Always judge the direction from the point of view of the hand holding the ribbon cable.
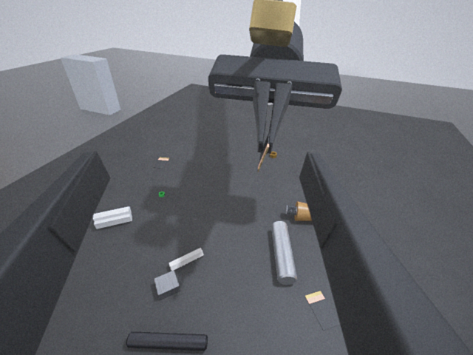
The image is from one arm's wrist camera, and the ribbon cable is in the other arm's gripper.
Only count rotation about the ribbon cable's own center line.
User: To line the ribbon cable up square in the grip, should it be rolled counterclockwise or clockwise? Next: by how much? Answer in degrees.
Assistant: 14 degrees clockwise
